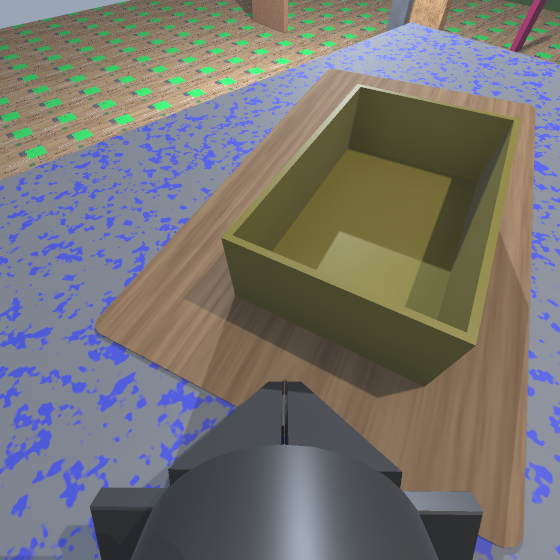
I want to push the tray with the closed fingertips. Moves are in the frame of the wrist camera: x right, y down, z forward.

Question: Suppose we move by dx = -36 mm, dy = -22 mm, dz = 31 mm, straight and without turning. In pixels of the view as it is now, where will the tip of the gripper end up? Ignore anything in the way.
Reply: (218, 329)

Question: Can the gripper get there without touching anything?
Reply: Yes.
